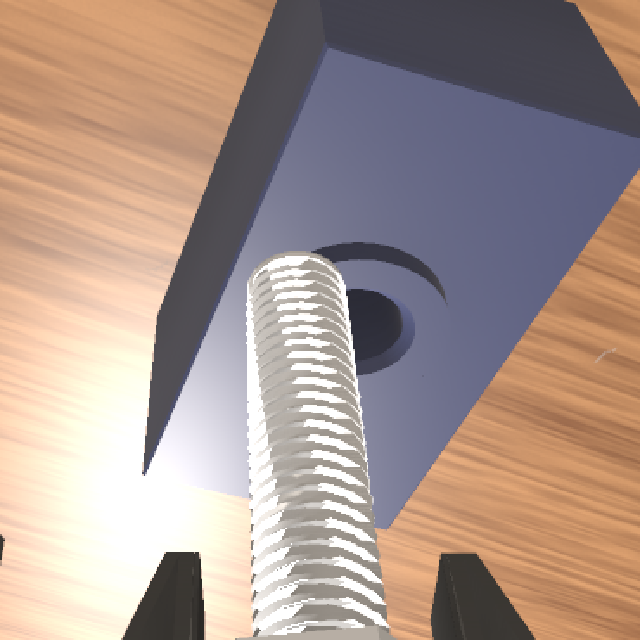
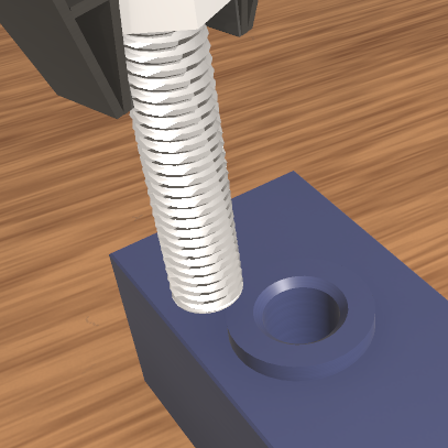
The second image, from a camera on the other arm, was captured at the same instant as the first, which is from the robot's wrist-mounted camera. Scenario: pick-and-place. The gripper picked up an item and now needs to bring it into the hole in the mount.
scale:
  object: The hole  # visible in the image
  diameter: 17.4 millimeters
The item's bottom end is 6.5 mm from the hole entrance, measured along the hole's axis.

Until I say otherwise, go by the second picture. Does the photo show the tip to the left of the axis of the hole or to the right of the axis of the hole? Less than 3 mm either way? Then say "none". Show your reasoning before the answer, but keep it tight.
Tip at (207, 289), hole at (300, 309)
Gap along the axis ≈ 6.5 mm
Pushed straight in, it lands at (211, 309)
Its miss has a component of 88.6 px to the left
Scale that way ≈ 4.53 px/mm
Offset = 88.6 / 4.53 = 19.6 mm
=> Left
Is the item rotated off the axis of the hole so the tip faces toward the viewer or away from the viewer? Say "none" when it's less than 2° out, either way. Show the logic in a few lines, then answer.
If it were straight, the item would be seen about 46° from end-on
It's seen about 46° from end-on
Its back end leans 46 - 46 = 0°
=> none
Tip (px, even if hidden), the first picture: (295, 285)
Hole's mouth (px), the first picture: (354, 333)
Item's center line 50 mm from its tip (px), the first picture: (314, 552)
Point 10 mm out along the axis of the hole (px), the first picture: (359, 374)
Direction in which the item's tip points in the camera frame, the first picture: [0.05, -0.60, 0.80]
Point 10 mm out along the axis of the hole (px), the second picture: (298, 276)
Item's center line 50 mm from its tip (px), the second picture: (171, 90)
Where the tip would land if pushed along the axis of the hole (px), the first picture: (293, 260)
